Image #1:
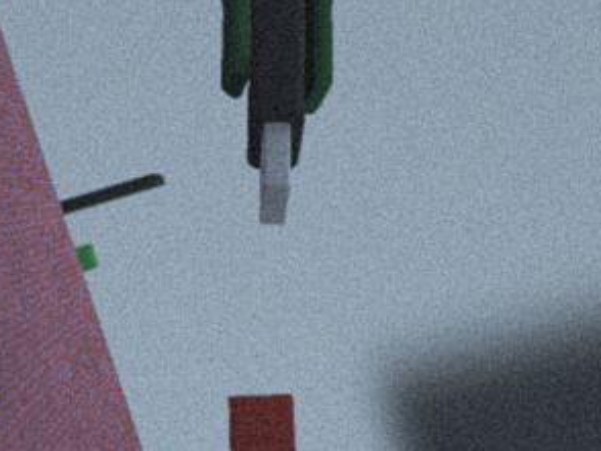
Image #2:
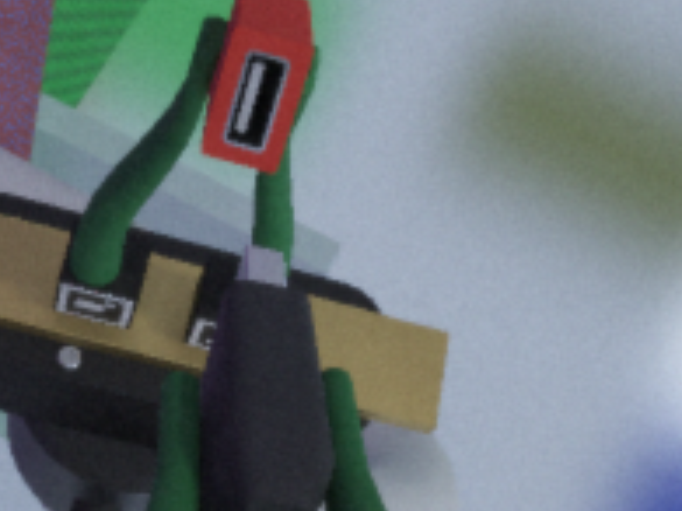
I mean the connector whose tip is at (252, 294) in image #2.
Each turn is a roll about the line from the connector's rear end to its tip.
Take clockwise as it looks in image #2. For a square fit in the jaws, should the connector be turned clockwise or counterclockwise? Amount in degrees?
Counterclockwise, 13.9°

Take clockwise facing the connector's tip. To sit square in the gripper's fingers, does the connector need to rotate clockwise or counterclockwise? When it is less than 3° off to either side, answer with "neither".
Clockwise

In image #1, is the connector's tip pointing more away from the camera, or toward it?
Toward

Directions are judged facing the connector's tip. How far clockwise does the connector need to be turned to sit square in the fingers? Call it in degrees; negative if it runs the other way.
13.9
